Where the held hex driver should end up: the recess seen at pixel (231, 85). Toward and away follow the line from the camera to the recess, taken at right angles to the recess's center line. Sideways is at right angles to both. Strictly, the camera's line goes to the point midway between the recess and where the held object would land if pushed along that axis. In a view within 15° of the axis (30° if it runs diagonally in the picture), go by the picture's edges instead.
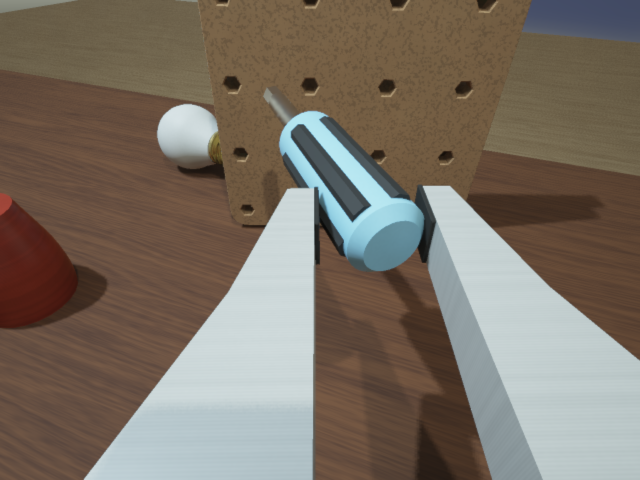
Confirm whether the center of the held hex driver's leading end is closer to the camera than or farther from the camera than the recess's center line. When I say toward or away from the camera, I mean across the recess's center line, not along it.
closer
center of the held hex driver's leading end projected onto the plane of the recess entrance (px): (277,74)
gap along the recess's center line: 30 mm
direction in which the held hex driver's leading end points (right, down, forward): [-0.36, -0.61, 0.70]
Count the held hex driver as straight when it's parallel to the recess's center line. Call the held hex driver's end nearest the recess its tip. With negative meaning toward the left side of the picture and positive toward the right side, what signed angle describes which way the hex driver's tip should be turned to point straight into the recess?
+19°
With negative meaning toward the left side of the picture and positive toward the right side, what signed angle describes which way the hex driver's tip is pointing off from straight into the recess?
-19°
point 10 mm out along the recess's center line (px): (228,91)
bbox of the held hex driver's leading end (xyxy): [264, 87, 279, 101]
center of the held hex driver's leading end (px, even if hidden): (271,94)
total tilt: 21°
